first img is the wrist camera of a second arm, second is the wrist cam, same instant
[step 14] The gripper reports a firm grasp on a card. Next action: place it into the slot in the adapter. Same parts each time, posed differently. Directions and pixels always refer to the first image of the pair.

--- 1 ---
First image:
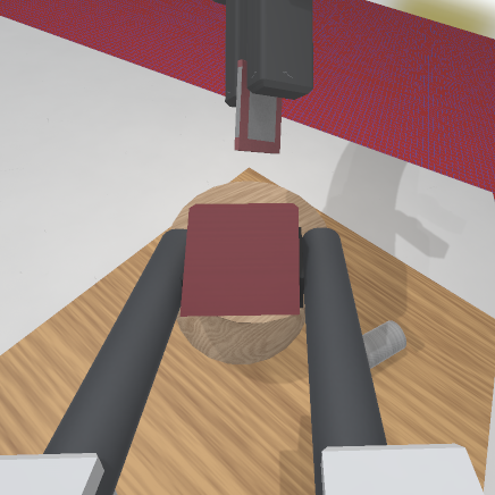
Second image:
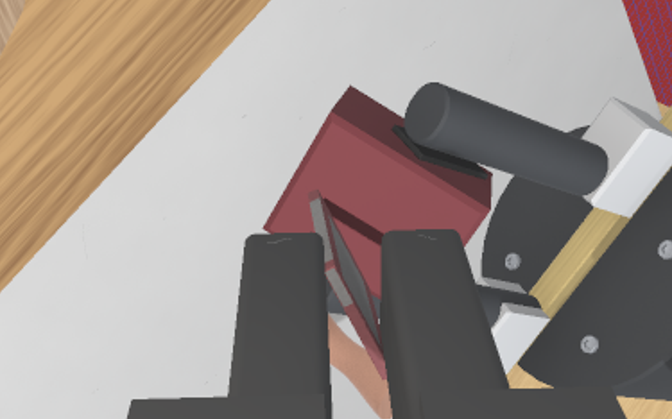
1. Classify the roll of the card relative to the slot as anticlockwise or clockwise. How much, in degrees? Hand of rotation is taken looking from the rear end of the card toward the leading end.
Clockwise, 35°

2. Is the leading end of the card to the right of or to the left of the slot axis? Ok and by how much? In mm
Right, 4.6 mm

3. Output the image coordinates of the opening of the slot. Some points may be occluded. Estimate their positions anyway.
(244, 211)

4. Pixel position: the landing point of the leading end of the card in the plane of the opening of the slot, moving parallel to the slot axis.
(257, 213)

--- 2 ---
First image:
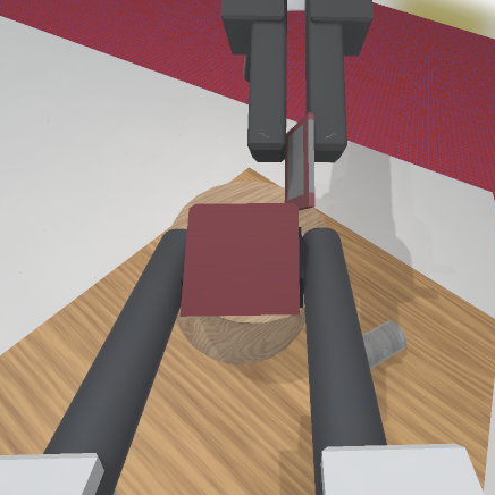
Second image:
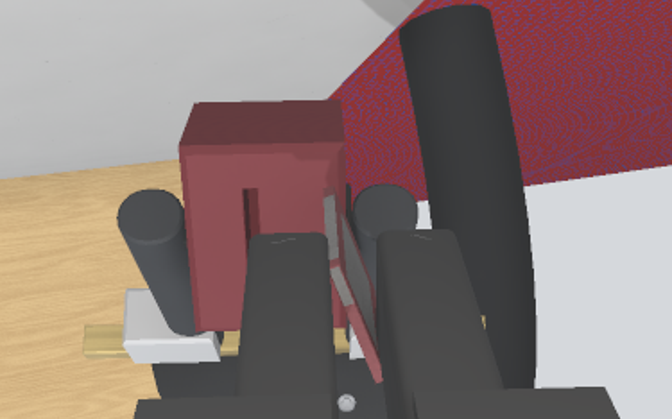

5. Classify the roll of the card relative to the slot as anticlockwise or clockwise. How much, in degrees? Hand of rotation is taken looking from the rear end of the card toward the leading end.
Anticlockwise, 19°

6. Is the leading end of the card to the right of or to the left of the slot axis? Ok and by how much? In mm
Right, 18.8 mm

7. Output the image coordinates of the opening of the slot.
(244, 211)

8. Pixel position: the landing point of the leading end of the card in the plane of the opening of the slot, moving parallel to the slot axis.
(298, 212)

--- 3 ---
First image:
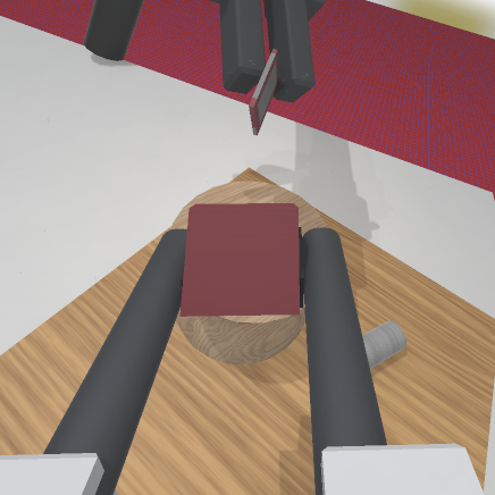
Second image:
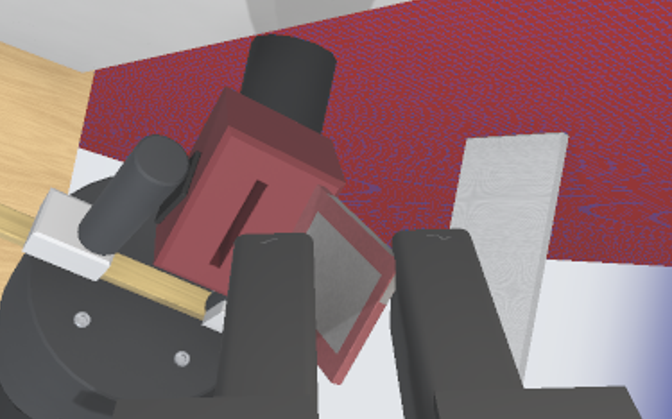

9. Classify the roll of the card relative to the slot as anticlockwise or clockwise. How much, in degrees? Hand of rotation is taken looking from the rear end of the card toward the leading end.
0°

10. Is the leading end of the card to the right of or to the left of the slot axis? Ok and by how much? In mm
Right, 2.4 mm

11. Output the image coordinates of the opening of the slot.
(244, 211)

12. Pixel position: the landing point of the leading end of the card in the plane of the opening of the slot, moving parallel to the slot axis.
(250, 218)

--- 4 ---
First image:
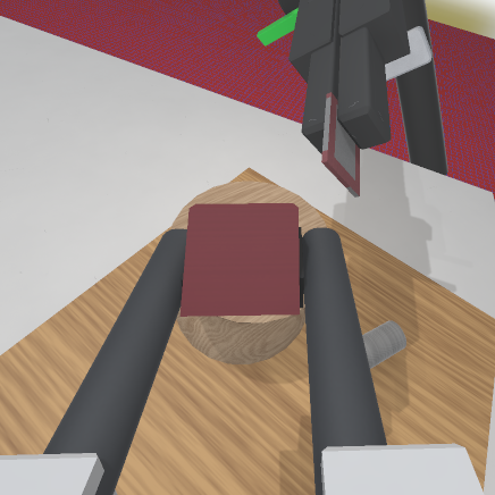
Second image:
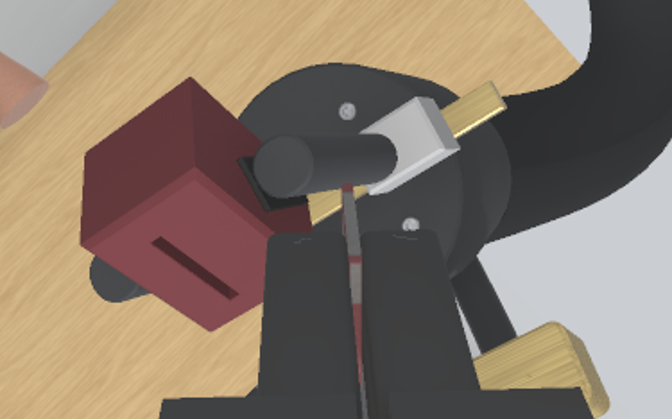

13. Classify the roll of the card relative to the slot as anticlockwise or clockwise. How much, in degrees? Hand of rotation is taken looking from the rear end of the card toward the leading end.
Clockwise, 36°

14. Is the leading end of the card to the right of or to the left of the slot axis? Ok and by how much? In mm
Right, 33.5 mm

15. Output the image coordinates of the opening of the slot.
(244, 211)

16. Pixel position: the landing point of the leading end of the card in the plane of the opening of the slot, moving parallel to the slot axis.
(343, 208)
